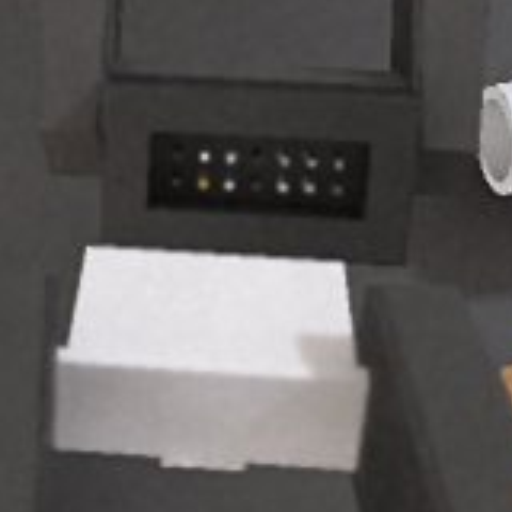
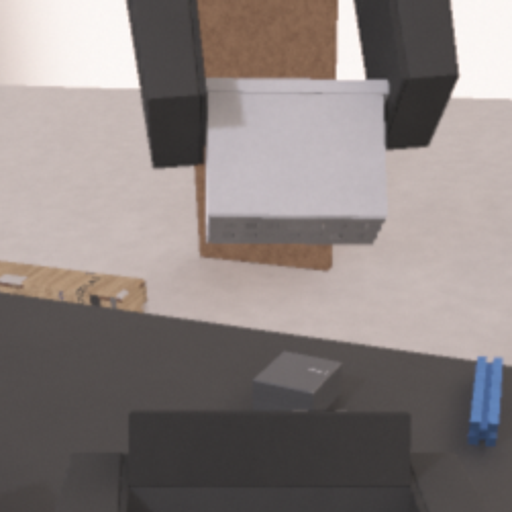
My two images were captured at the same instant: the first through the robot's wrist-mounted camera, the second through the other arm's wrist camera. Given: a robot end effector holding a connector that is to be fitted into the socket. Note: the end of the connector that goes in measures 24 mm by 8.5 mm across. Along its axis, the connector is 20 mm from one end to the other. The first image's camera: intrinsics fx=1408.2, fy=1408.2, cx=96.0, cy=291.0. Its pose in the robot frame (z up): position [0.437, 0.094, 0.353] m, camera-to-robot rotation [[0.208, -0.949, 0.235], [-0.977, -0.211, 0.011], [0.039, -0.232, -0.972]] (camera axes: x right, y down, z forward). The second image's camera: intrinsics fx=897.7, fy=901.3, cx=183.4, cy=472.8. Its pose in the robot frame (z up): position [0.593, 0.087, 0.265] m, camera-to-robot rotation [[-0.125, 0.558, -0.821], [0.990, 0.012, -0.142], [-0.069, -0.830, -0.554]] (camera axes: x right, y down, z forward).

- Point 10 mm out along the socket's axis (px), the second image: [262, 334]
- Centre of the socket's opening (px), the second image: [262, 411]
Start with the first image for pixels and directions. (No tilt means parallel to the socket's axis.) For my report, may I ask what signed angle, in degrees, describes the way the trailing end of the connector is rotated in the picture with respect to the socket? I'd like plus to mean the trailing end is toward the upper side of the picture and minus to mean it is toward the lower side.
-14.9°
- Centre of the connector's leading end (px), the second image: [294, 231]
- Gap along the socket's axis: 24.6 mm
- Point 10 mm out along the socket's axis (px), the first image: [261, 194]
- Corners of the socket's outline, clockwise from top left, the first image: [149, 130], [372, 141], [364, 221], [145, 209]
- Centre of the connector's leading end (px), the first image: [211, 292]
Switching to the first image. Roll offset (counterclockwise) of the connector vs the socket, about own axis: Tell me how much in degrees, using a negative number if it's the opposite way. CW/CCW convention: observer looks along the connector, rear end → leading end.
-0.3
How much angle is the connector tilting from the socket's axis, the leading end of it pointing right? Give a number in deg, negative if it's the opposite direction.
1.0
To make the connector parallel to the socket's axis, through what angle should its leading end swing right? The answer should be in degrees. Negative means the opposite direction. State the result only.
-1.0
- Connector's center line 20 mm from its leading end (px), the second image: [291, 100]
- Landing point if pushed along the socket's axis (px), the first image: [209, 232]
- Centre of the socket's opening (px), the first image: [257, 175]
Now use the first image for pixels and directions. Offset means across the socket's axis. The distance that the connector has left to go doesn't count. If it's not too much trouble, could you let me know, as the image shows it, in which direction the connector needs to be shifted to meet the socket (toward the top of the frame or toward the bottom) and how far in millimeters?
Toward the top of the frame, 6.5 mm
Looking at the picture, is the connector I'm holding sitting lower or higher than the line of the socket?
lower
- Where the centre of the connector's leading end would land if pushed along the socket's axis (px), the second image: [292, 411]
